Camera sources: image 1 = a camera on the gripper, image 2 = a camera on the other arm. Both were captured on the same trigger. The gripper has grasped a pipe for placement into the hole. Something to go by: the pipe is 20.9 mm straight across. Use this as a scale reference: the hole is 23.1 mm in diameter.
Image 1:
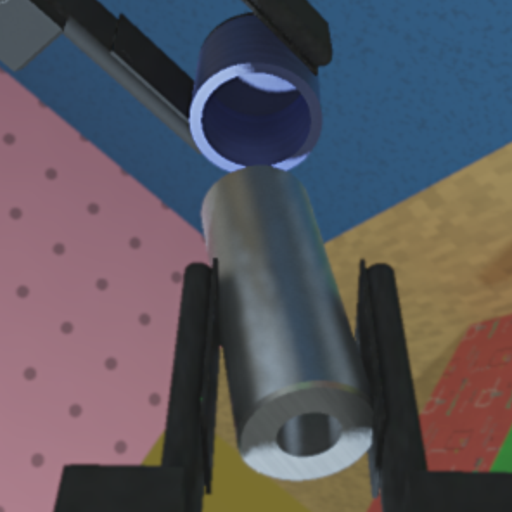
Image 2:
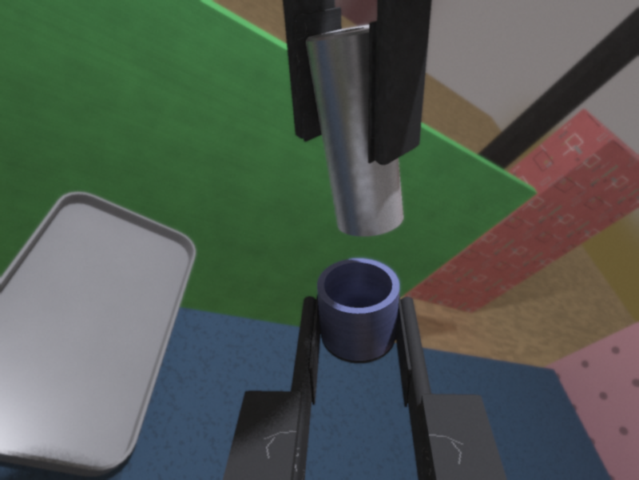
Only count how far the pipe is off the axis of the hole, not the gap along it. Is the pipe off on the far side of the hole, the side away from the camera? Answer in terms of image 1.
Yes
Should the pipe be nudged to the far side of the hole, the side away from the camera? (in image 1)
No
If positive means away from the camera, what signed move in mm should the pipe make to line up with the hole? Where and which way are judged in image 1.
-6 mm
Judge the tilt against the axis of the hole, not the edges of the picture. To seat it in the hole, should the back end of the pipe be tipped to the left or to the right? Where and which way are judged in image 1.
left
